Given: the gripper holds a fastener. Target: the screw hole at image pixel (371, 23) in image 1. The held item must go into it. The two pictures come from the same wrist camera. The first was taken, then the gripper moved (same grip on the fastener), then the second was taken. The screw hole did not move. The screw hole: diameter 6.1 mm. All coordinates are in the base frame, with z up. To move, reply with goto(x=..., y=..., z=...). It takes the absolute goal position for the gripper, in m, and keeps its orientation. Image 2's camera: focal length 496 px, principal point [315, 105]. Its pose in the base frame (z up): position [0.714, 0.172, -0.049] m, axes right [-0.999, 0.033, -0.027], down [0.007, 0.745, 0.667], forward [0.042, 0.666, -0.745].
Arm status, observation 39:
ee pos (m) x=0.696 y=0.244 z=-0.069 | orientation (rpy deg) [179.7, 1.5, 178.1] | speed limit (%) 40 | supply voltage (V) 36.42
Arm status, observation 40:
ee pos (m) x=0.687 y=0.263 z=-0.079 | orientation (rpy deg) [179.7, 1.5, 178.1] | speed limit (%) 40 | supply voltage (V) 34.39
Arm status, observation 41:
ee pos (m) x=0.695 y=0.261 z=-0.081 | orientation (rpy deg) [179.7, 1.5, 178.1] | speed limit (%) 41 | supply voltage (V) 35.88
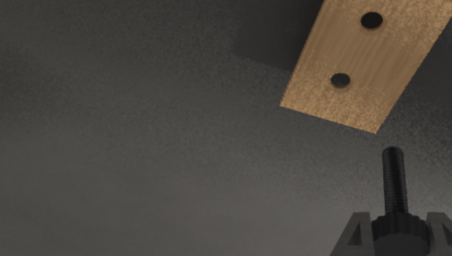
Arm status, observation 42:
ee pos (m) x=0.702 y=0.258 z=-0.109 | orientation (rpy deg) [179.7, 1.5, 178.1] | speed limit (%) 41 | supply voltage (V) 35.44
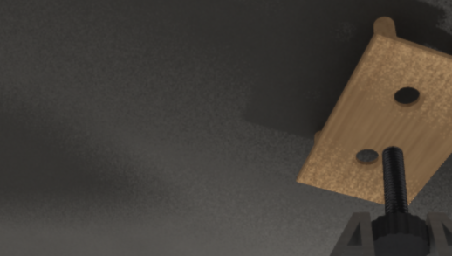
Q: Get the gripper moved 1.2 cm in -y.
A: goto(x=0.702, y=0.246, z=-0.109)
